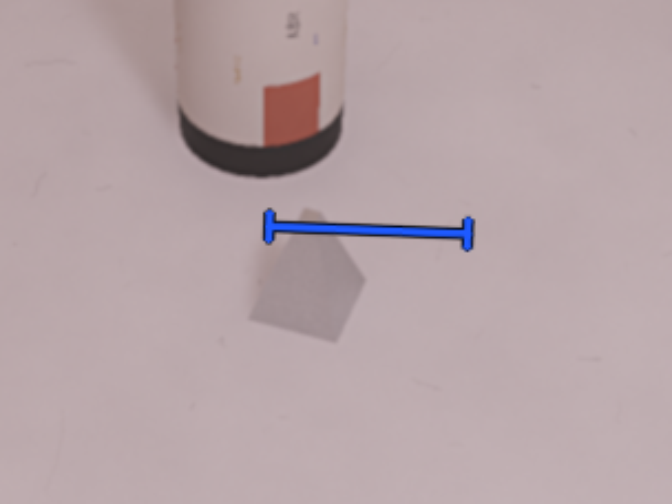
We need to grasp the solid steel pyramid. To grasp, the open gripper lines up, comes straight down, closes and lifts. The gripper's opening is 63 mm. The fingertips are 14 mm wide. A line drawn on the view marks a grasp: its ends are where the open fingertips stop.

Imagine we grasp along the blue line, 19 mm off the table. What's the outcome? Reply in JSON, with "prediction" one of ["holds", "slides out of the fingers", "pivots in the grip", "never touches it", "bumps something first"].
{"prediction": "slides out of the fingers"}
